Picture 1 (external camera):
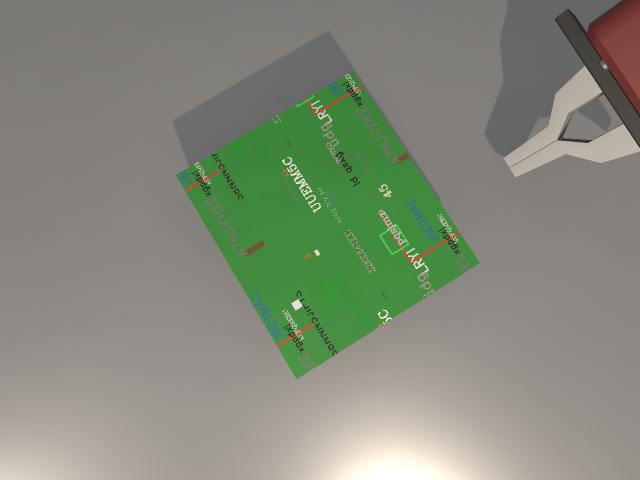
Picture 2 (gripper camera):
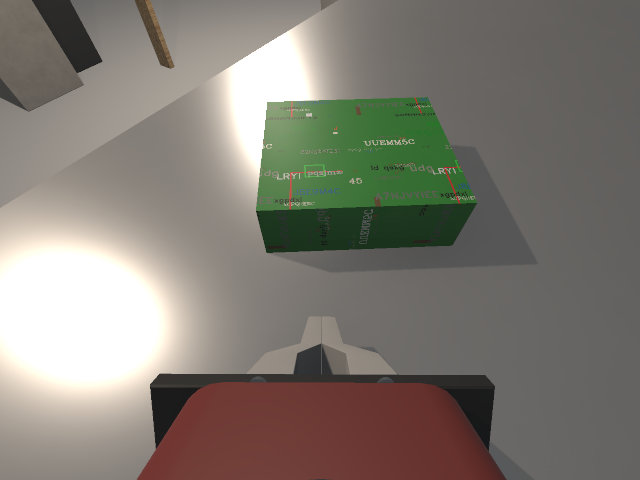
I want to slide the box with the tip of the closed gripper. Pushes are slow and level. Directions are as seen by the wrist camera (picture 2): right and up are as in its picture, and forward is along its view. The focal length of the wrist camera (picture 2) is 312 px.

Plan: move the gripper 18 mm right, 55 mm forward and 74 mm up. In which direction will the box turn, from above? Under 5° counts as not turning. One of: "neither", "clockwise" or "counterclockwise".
neither
